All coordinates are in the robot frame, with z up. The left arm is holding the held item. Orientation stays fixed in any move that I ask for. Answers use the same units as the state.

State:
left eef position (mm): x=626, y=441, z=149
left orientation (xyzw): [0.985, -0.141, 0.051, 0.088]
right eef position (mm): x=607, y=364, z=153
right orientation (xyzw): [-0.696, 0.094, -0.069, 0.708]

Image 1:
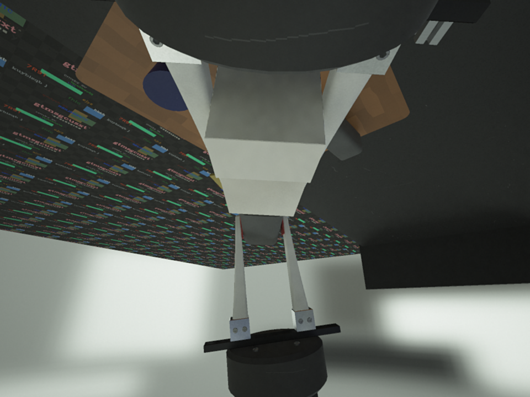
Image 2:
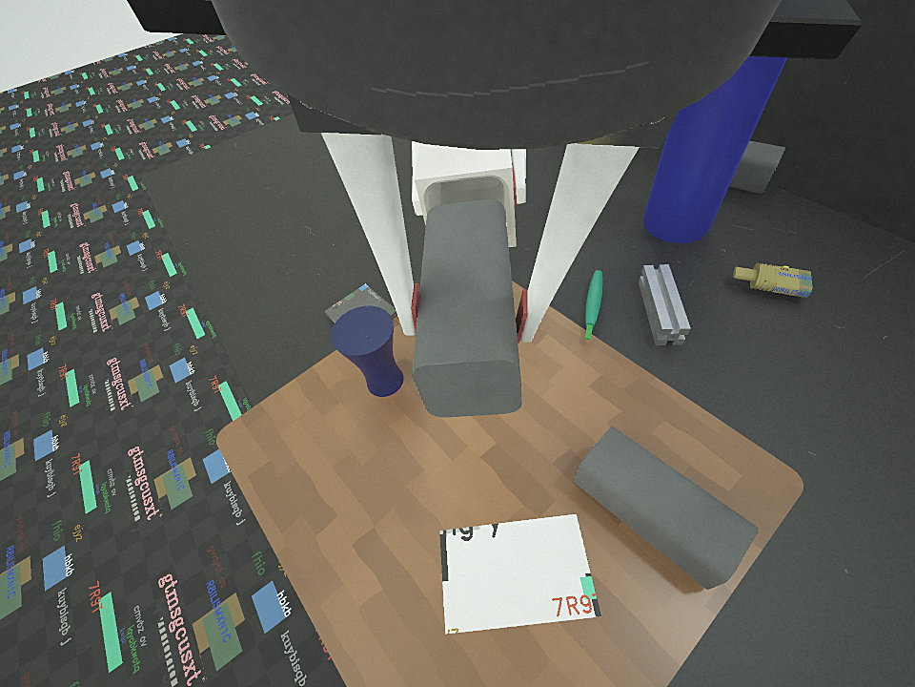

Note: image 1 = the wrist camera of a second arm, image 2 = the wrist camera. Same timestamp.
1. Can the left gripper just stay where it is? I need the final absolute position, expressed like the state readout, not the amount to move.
x=626, y=441, z=149
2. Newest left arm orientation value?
[0.985, -0.141, 0.051, 0.088]
